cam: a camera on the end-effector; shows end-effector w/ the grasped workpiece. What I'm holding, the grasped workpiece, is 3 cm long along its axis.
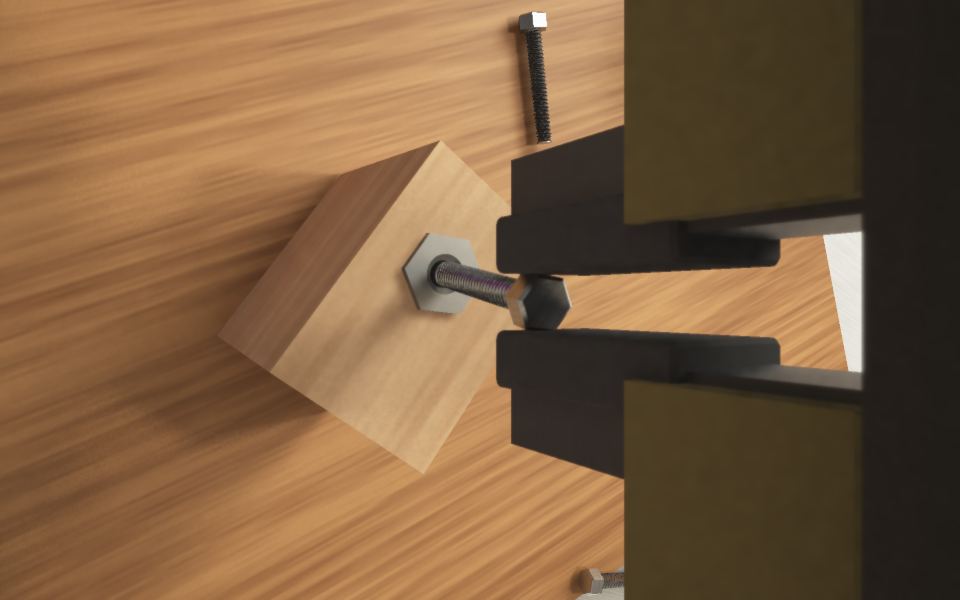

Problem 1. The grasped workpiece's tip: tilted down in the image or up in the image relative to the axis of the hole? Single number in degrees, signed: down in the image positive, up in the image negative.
-5

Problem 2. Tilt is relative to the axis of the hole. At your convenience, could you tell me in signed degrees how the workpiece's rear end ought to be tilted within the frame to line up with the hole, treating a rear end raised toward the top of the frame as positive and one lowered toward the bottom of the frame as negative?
+5°

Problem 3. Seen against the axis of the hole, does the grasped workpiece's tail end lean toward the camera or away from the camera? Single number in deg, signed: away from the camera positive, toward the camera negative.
-4

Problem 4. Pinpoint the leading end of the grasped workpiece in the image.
[446, 274]

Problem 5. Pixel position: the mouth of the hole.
[445, 274]

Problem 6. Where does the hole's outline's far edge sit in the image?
[457, 274]

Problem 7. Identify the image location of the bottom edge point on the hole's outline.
[444, 288]

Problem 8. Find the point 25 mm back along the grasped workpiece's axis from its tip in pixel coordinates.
[525, 298]

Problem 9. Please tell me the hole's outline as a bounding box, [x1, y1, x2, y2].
[432, 260, 457, 288]

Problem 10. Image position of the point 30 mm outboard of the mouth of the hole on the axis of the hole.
[561, 280]

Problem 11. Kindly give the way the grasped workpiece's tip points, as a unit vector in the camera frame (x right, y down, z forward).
[-0.42, -0.15, 0.89]

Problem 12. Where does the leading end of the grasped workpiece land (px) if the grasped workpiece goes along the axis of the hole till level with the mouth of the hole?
[445, 274]

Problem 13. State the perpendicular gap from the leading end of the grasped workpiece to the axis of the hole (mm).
0.0 mm
